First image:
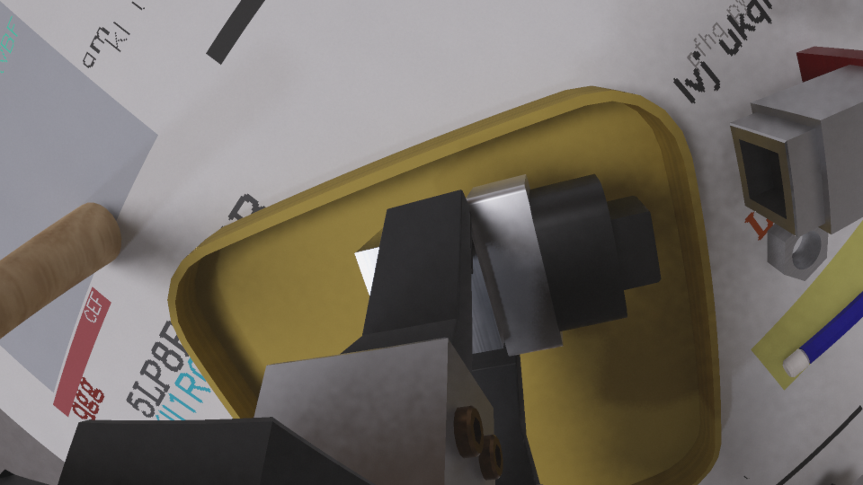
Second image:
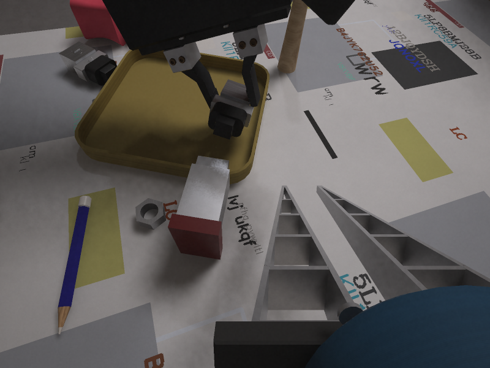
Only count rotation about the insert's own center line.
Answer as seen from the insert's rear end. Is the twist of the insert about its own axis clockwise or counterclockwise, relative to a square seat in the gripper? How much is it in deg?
29.9° counterclockwise
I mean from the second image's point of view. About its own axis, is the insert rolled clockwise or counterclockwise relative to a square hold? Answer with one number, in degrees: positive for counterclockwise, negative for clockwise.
-29.9
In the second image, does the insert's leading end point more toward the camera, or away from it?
toward
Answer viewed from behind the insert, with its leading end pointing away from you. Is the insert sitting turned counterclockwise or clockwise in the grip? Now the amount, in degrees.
29.9° counterclockwise
